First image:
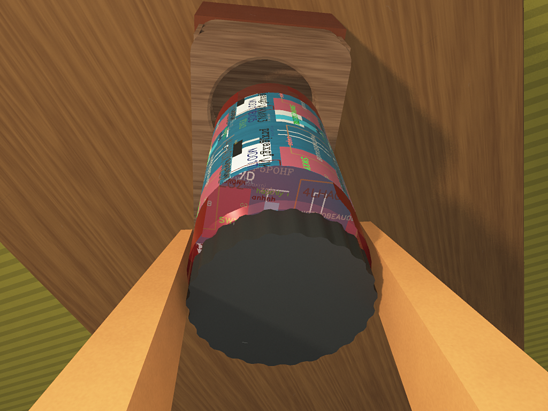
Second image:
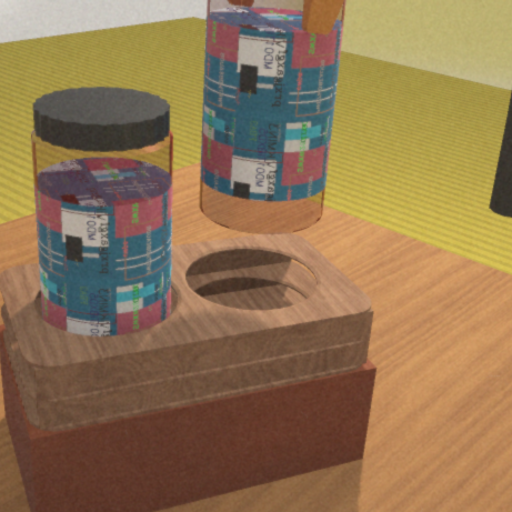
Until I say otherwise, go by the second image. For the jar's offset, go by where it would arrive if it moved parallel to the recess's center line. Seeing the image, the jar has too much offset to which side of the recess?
The right
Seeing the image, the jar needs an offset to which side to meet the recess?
The left
